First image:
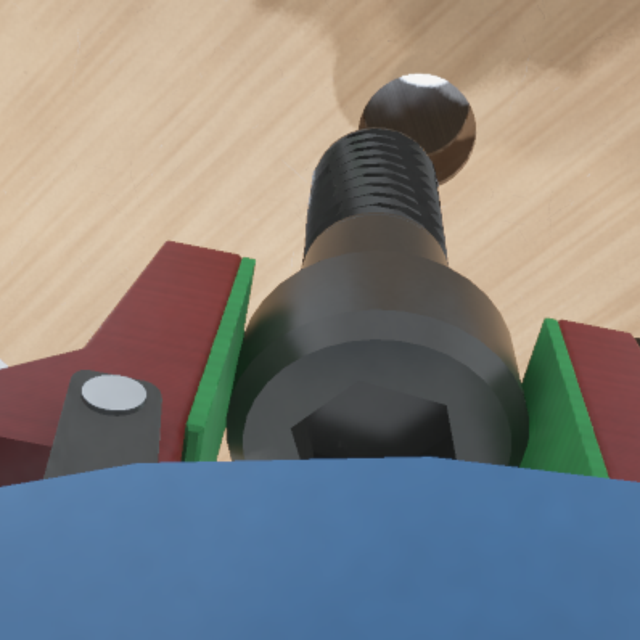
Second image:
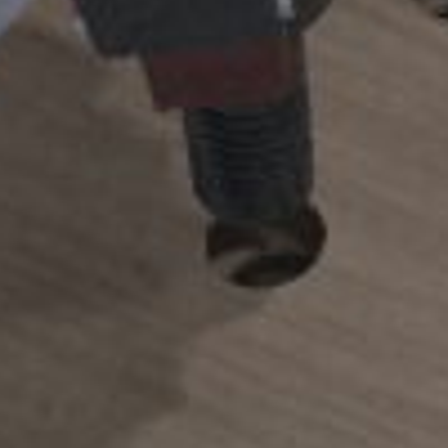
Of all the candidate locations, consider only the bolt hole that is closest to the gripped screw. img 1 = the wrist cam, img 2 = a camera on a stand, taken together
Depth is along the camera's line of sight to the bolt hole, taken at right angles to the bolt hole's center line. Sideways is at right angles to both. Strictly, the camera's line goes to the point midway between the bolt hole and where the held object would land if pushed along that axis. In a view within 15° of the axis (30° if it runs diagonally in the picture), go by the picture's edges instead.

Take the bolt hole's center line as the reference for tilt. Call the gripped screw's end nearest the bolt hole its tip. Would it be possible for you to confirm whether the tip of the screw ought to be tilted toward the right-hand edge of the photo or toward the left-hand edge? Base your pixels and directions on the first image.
It ought to be tilted toward the right-hand edge.
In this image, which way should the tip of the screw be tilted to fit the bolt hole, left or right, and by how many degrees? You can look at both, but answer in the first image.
Right, 2 degrees
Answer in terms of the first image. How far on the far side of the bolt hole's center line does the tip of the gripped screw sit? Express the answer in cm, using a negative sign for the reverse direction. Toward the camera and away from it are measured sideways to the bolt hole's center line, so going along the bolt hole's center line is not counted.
0.0
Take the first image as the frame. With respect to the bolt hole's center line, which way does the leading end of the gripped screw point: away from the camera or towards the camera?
towards
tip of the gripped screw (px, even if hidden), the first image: (374, 185)
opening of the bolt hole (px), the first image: (416, 134)
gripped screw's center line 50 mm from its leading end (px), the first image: (375, 368)
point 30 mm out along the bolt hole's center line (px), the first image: (418, 190)
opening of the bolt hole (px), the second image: (265, 238)
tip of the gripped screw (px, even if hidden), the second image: (254, 182)
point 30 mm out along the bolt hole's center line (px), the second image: (239, 141)
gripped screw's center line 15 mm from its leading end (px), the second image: (248, 125)
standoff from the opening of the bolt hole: 2.7 cm
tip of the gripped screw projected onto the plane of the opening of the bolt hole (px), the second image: (277, 268)
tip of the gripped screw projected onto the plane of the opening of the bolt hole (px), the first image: (378, 135)
